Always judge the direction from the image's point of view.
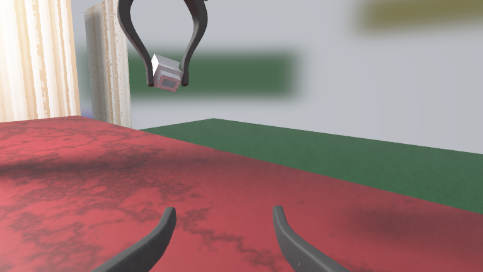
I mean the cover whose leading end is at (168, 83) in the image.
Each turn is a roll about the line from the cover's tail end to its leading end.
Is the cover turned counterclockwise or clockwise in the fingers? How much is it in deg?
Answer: clockwise, 18.5 degrees
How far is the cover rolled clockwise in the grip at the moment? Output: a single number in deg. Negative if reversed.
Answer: 18.5
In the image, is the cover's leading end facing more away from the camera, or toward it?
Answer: toward
